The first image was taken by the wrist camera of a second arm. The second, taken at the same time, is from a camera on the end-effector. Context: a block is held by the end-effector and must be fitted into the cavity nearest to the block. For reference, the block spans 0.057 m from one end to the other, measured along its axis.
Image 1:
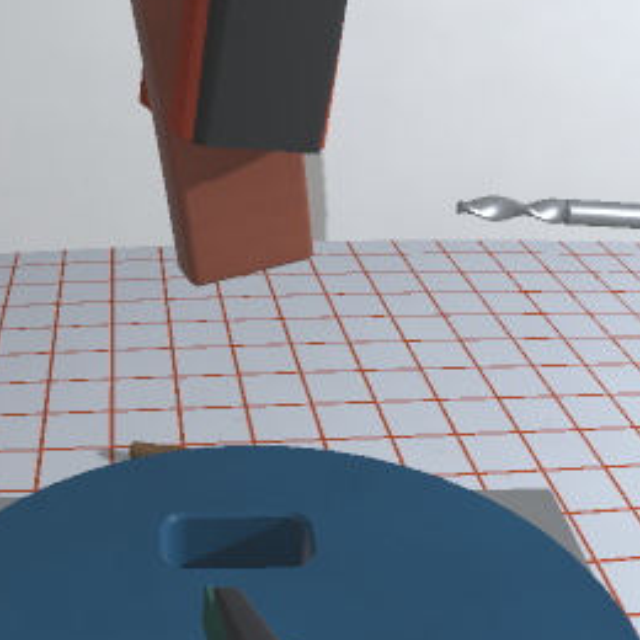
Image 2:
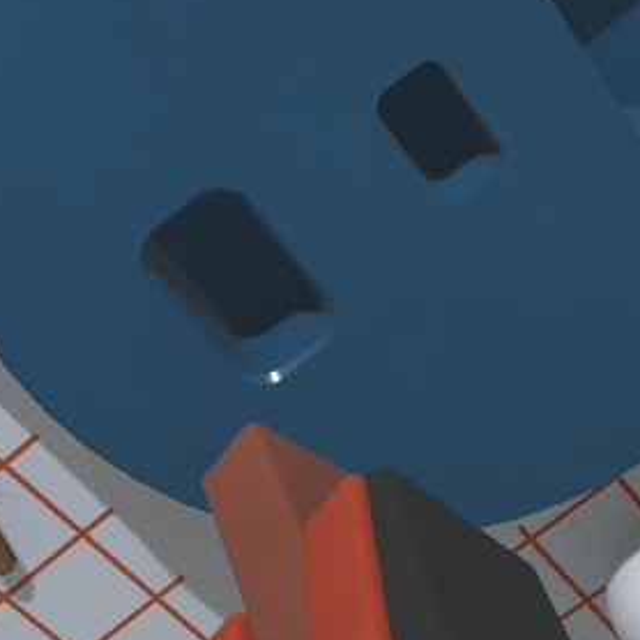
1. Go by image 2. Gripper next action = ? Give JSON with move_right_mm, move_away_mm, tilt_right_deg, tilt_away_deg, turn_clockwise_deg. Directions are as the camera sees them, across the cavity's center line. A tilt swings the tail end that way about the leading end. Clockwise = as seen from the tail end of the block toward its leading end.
{"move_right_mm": -0.9, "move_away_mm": 0.6, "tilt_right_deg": -6, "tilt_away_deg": -5, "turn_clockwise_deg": 15}
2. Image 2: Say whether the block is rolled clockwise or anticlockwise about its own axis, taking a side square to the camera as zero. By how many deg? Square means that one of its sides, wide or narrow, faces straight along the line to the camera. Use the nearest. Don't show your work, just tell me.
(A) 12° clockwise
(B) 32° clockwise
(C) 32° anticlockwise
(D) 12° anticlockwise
C
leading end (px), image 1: (246, 263)
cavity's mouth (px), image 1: (237, 538)
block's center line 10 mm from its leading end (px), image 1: (238, 208)
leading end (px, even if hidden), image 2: (299, 489)
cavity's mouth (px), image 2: (241, 290)
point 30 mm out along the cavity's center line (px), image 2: (264, 381)
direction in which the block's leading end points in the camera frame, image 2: [-0.23, -0.55, 0.80]
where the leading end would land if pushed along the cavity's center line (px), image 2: (246, 284)
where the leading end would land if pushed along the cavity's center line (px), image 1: (238, 541)
